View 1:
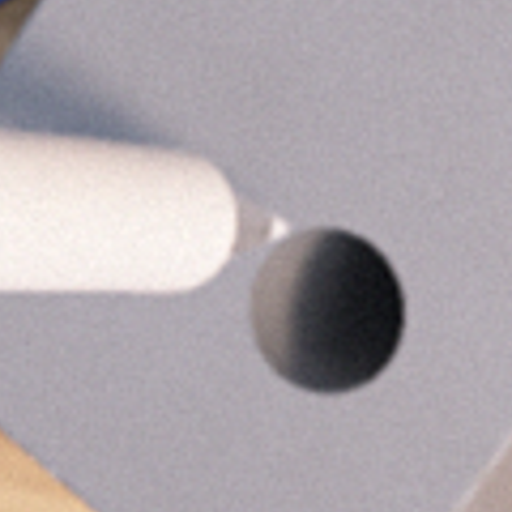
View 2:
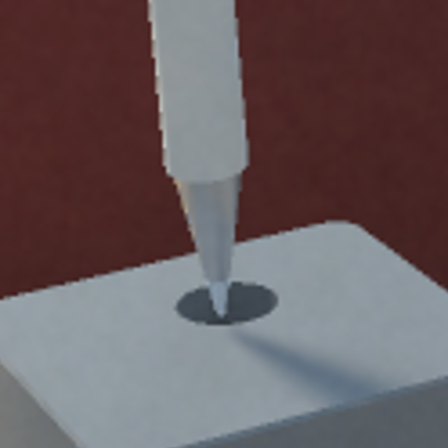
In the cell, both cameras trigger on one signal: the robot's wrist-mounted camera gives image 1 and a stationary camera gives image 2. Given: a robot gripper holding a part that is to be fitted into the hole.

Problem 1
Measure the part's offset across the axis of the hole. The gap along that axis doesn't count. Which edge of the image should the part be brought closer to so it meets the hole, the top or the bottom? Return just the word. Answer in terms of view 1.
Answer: bottom

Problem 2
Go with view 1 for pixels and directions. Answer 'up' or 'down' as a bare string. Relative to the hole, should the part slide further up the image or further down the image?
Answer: down

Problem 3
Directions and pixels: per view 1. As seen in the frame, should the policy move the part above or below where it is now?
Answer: Below

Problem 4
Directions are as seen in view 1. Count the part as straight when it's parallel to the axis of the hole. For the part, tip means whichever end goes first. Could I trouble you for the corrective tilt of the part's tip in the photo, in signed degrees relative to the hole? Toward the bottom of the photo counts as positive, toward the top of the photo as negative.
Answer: -4°

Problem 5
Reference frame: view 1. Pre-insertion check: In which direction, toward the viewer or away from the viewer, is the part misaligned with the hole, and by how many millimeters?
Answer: Away from the viewer, 2 mm

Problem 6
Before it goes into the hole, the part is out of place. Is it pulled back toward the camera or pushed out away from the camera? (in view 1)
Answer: Pushed out

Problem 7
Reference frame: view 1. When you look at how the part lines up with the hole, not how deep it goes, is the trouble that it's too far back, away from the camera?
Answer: Yes
